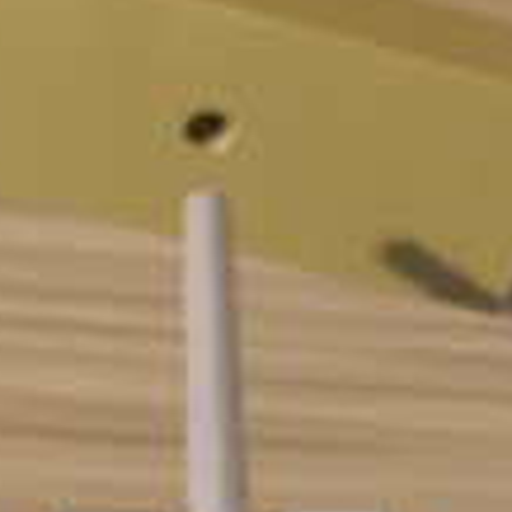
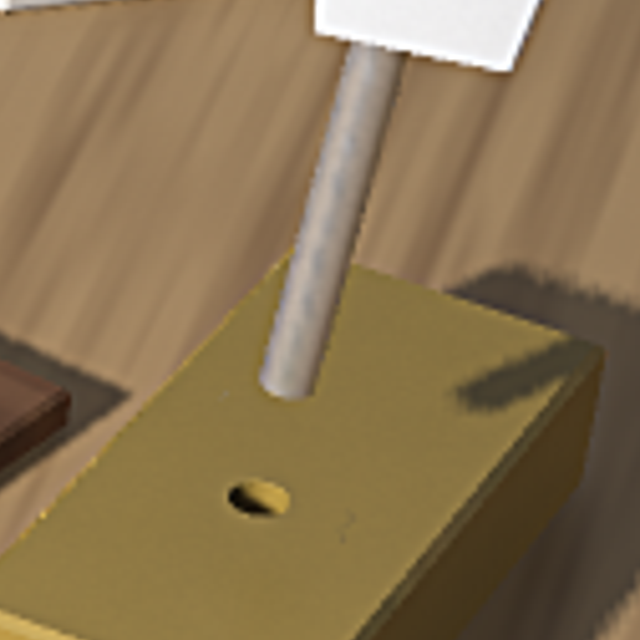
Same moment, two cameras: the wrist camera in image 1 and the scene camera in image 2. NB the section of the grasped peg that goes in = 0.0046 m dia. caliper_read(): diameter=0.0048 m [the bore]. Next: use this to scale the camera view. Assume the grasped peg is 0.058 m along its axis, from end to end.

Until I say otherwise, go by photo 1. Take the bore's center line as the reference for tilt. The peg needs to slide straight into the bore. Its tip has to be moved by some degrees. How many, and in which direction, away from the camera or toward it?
5.7 degrees, away from the camera.

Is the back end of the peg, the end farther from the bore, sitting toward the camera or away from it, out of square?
Away from it

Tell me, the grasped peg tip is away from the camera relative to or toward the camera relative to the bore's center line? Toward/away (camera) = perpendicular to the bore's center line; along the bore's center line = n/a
Away

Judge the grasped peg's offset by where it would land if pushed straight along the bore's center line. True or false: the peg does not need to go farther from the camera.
True
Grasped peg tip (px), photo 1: [208, 205]
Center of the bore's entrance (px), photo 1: [208, 130]
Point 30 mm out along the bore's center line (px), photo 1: [210, 342]
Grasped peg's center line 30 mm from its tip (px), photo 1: [218, 481]
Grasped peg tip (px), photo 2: [286, 386]
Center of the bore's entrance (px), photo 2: [258, 498]
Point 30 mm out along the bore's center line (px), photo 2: [307, 178]
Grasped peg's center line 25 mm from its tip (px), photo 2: [361, 115]
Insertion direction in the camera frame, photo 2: [-0.06, 0.79, 0.61]
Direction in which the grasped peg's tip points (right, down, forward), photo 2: [-0.16, 0.78, 0.60]
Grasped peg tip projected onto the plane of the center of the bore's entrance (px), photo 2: [269, 500]
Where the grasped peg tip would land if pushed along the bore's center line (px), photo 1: [208, 137]
